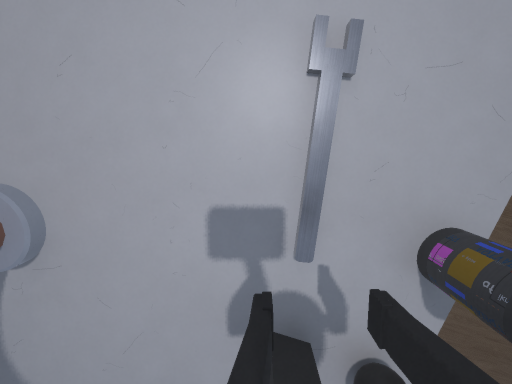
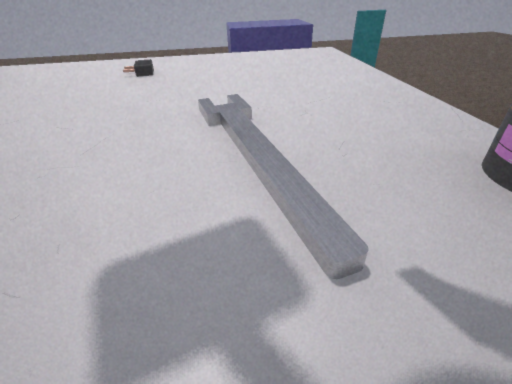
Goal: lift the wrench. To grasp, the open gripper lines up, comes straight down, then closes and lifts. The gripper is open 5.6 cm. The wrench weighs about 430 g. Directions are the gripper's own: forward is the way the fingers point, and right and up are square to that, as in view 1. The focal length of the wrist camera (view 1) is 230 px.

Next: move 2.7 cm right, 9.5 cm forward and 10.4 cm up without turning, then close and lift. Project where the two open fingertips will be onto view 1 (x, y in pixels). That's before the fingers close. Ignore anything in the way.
(293, 138) and (354, 136)

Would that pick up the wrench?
No
